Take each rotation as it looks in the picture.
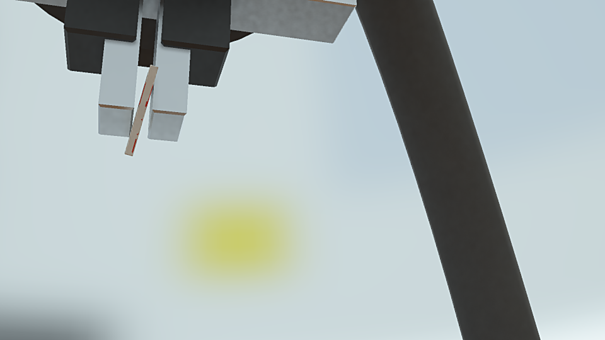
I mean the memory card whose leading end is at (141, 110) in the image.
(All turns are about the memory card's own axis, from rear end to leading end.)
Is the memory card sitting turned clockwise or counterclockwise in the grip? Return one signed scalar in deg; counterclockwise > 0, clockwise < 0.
-11
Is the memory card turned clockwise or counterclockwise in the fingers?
clockwise
